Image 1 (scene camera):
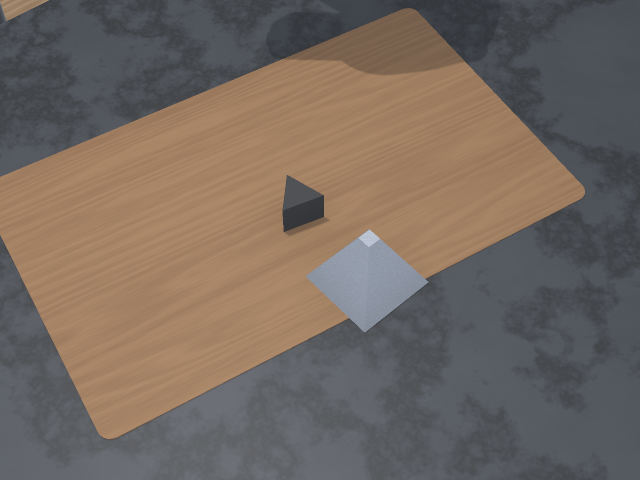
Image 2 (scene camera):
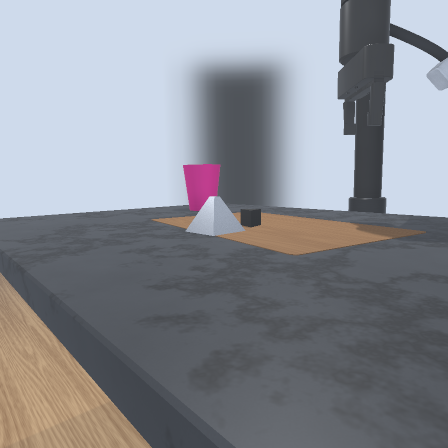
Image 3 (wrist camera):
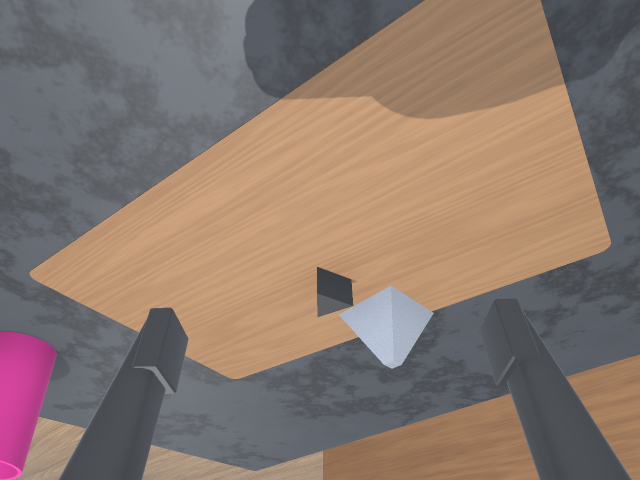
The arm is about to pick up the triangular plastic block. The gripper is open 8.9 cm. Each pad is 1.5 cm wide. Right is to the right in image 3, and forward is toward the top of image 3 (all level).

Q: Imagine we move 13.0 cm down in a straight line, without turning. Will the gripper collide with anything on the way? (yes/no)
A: no
